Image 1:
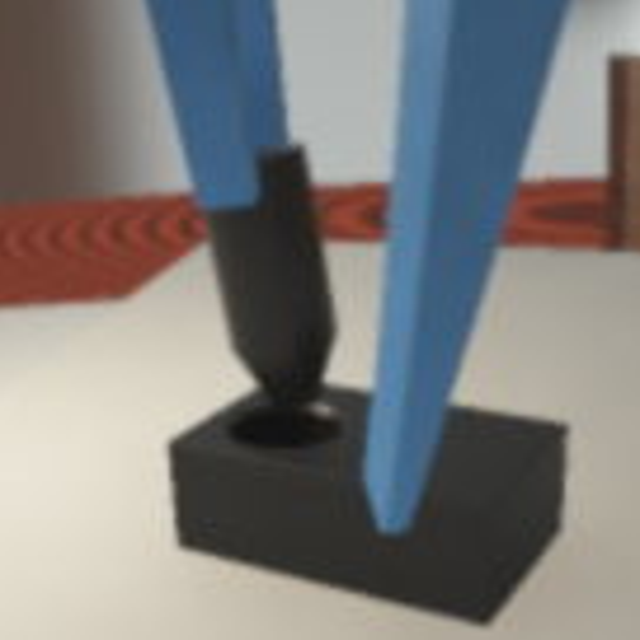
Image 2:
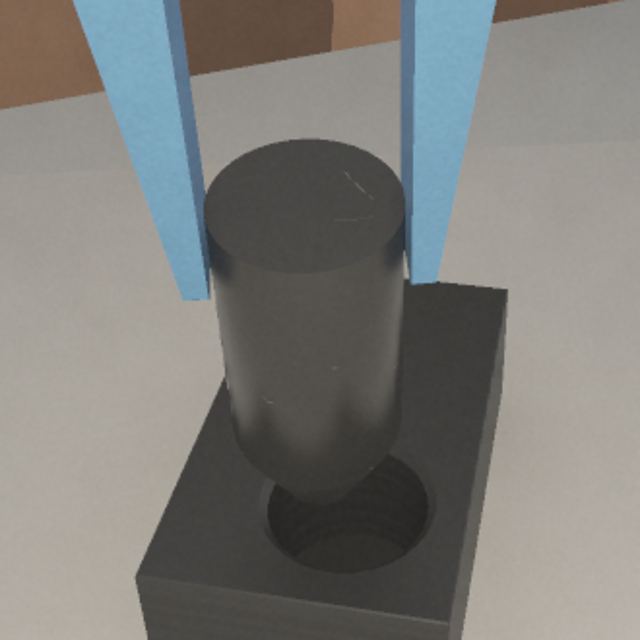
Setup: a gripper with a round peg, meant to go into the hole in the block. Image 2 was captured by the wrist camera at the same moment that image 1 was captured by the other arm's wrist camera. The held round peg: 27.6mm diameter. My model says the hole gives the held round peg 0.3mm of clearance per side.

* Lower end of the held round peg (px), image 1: (295,399)
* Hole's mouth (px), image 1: (286,424)
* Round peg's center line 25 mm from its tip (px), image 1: (278,305)
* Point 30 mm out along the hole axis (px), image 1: (280,311)
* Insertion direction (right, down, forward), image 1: [0.07, 0.90, 0.42]
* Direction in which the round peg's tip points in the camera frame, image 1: [0.19, 0.90, 0.38]
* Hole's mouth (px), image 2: (347,499)
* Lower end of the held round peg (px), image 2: (320,475)
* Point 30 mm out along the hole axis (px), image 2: (341,373)
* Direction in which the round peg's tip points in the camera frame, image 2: [-0.01, 0.74, 0.68]
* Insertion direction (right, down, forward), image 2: [0.00, 0.82, 0.58]
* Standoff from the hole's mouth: 5 mm
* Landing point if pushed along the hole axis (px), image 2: (322,495)
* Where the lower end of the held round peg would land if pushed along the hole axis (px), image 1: (296,418)

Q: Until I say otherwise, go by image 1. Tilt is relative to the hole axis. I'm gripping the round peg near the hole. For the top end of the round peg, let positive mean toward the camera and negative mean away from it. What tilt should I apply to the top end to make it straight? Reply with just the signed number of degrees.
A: 1.7

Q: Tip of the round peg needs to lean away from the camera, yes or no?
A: Yes

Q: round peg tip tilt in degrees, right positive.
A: 7.2

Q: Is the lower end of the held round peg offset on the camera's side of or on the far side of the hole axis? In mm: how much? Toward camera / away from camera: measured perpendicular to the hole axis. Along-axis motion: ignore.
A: 4 mm to the far side

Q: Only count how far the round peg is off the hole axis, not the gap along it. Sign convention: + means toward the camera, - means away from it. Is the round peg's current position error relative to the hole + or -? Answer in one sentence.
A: The error is -.

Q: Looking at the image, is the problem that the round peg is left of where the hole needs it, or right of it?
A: It's right of it.

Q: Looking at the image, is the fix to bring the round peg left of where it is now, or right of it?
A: The fix is to bring it left.
